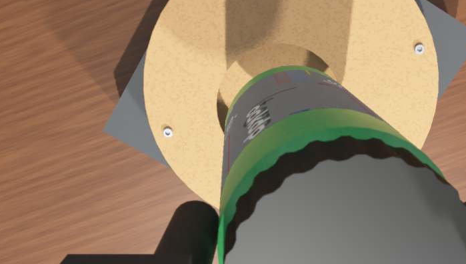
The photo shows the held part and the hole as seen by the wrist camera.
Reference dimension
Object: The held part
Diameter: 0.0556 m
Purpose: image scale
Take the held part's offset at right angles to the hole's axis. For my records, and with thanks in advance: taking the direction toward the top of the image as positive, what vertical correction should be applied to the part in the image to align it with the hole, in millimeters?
+3.0 mm
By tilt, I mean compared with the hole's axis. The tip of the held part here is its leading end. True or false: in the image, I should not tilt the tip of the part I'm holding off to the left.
True
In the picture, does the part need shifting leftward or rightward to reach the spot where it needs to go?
It needs shifting leftward.
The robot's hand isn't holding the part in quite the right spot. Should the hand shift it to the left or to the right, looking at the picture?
It should shift it to the left.
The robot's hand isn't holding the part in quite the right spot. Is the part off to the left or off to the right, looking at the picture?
It's off to the right.
